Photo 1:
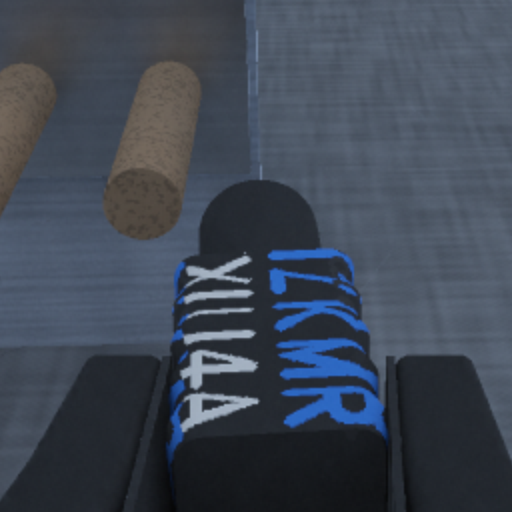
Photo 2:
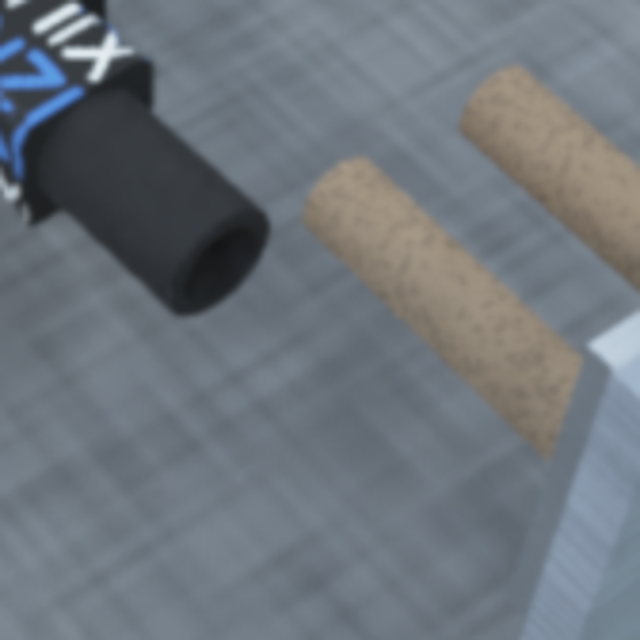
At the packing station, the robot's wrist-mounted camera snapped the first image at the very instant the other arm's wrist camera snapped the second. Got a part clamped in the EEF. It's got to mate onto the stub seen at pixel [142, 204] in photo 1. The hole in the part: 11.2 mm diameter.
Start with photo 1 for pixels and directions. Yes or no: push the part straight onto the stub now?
No. Tilt the part's tail end 3° to the left, pivoting on its leading end. Shift the part 16.1 mm to the left and 1.0 mm nearer to the camera. Then push it straight on.
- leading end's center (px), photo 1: (258, 232)
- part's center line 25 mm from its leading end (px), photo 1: (266, 323)
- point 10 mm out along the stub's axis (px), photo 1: (134, 236)
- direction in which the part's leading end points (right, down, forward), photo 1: [-0.10, -0.40, 0.91]
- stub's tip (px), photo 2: (337, 193)
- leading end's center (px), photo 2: (220, 264)
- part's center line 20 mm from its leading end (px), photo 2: (112, 165)
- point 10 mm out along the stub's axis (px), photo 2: (283, 142)
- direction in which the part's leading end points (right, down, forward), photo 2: [0.62, 0.64, -0.45]
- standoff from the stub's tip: 1.9 mm
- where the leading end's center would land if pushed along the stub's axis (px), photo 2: (230, 275)
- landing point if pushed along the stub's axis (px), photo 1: (258, 226)

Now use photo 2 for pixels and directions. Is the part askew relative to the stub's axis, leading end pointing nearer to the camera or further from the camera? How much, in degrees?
1° further
